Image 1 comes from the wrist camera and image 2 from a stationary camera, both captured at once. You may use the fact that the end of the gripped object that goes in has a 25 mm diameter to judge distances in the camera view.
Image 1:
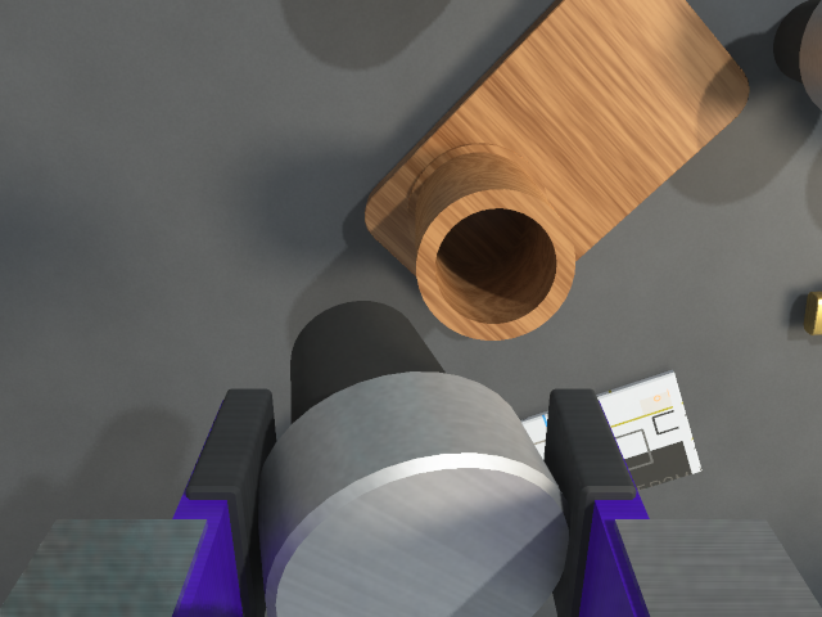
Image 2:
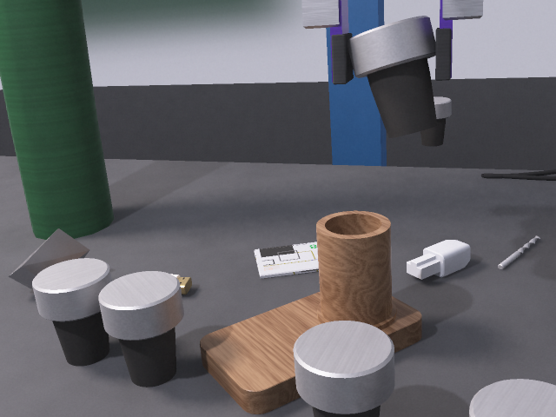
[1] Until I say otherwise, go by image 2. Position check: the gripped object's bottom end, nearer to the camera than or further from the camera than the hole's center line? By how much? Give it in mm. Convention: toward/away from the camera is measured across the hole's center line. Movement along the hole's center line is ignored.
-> 1.6 mm nearer

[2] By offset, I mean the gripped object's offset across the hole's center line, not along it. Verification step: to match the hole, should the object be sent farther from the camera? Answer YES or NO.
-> YES

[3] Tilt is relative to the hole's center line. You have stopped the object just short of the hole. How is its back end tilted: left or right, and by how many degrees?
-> Left, 13°

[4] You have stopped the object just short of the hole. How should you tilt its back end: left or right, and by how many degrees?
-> Right, 13°

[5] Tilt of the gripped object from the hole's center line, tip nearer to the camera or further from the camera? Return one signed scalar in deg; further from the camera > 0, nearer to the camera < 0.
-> -11

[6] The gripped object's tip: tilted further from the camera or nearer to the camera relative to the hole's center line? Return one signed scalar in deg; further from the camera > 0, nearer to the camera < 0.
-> -11
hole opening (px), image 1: (495, 267)
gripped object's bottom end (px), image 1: (356, 357)
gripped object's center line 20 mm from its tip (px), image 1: (382, 439)
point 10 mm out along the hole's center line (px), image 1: (501, 283)
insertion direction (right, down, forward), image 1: [0.00, -0.37, 0.93]
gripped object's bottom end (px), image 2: (412, 131)
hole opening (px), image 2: (353, 224)
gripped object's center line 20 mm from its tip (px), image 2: (401, 85)
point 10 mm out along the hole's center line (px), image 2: (352, 203)
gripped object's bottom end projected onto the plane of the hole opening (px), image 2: (413, 224)
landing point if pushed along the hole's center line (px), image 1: (369, 271)

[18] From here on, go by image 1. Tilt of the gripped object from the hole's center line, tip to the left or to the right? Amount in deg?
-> 13 degrees left
